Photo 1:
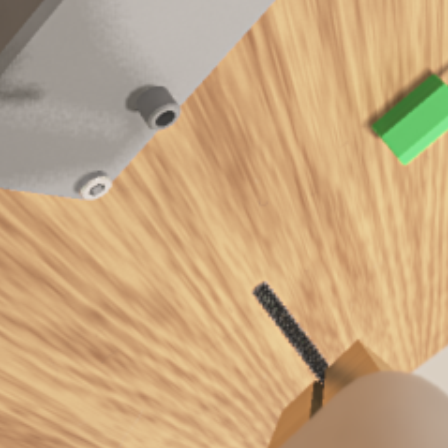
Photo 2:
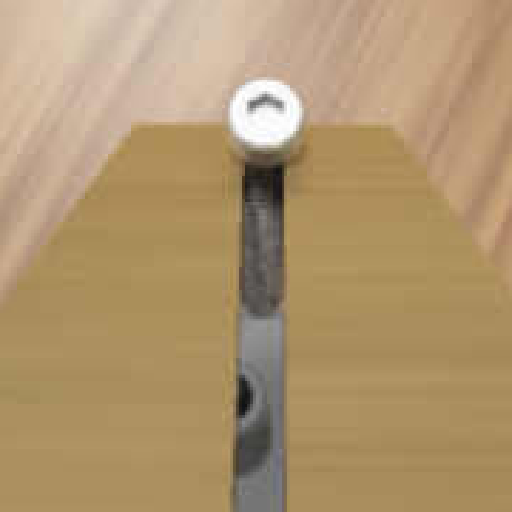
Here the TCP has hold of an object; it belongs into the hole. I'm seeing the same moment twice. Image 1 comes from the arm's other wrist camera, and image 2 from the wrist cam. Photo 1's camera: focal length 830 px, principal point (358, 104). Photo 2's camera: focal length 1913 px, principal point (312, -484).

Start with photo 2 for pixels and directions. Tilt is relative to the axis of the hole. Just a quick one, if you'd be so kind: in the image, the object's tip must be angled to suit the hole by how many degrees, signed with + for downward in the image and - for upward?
-9°
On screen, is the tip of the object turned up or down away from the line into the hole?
down
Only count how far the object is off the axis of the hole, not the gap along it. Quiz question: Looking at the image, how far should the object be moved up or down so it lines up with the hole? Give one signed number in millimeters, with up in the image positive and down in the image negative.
+0.7 mm
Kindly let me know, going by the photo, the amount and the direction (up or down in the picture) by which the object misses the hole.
Down, 0.7 mm
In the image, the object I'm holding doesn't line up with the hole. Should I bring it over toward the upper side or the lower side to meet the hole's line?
upper
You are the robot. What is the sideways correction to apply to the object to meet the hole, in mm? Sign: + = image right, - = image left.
-2.4 mm
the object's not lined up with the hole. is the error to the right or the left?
to the right
